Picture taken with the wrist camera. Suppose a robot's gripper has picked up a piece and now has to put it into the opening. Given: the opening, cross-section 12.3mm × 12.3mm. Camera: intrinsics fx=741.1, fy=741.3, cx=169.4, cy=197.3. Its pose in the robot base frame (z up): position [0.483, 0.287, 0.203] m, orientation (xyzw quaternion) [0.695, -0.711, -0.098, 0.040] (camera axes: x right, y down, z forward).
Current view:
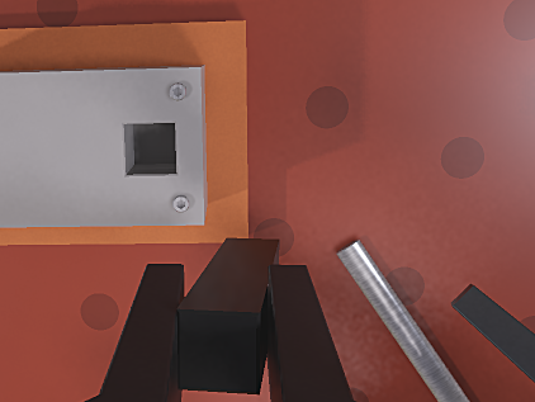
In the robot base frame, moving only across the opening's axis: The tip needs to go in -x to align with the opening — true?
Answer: No
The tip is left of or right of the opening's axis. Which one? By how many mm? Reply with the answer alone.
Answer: 24.1 mm right
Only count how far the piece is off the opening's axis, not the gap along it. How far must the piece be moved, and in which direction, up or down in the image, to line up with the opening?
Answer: 20.0 mm up
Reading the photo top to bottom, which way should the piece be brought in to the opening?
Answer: Toward the top
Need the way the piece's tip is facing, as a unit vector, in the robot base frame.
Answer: [-0.09, -0.10, -0.99]
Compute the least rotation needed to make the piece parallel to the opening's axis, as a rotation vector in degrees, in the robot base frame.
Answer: [6, -5, 0]
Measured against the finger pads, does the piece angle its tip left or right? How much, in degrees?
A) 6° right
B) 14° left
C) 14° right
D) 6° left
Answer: A
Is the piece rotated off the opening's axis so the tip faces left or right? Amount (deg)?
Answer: 6° right
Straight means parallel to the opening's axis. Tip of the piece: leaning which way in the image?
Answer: Right
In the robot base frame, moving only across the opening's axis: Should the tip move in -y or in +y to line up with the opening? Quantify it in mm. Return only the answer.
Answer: 23.5 mm +y
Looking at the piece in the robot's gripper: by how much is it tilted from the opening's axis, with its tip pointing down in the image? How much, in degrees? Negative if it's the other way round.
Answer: 5
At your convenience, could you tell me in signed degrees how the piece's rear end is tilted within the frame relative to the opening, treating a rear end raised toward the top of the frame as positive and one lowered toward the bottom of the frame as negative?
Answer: +5°
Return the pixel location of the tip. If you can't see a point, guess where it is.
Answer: [252, 263]
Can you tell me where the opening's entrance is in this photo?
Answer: [150, 149]
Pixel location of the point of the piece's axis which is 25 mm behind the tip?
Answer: [241, 291]
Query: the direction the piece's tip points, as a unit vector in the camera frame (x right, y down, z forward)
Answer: [0.19, -0.11, 0.98]
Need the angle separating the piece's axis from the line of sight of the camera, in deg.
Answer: 12
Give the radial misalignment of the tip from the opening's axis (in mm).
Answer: 31.3
